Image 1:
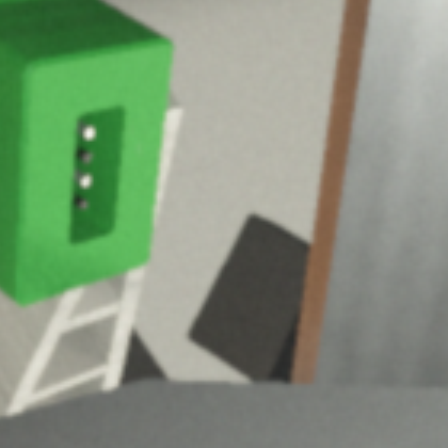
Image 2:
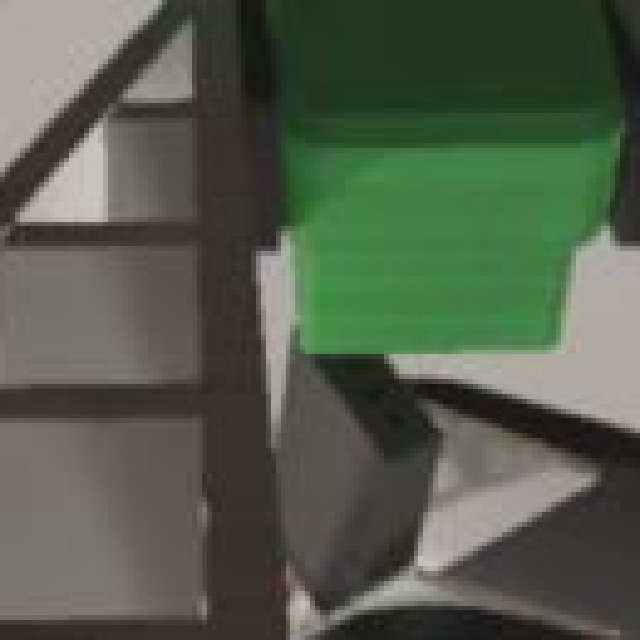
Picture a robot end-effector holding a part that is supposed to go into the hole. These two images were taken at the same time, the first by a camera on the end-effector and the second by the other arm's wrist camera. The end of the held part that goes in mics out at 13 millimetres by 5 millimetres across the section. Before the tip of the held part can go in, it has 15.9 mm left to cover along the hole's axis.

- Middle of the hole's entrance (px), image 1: (96, 177)
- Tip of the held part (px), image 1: (229, 278)
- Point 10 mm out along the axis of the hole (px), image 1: (167, 225)
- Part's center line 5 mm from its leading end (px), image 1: (270, 304)
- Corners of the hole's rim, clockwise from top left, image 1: (76, 114), (126, 103), (114, 233), (68, 247)
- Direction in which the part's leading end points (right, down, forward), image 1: [-0.78, -0.51, 0.36]
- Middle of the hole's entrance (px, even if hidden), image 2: (413, 203)
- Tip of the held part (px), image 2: (367, 379)
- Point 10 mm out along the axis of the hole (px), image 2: (406, 291)
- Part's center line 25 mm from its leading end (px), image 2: (333, 563)
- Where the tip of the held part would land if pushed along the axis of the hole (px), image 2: (376, 242)
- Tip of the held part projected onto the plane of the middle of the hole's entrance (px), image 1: (116, 201)
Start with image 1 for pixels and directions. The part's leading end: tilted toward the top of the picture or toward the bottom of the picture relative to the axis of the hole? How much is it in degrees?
Down, 2°
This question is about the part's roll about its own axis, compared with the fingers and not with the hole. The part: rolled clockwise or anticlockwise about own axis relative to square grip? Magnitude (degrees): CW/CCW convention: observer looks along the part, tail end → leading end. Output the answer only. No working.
Clockwise, 30°
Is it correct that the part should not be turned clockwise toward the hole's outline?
Yes
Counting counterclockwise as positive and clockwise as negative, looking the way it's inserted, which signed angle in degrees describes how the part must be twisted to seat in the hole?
30°
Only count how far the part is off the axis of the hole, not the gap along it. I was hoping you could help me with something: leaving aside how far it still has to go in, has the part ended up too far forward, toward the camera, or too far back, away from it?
back
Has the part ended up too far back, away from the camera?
Yes
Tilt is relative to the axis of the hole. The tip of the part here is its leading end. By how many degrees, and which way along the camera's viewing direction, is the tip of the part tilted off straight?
3° toward the camera
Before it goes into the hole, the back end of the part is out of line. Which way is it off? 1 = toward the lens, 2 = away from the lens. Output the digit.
2
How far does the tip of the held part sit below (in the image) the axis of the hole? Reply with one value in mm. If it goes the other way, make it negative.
1
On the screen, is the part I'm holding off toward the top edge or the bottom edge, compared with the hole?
bottom
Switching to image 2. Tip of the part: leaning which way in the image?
Right
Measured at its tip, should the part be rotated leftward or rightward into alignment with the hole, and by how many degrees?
Leftward, 4°
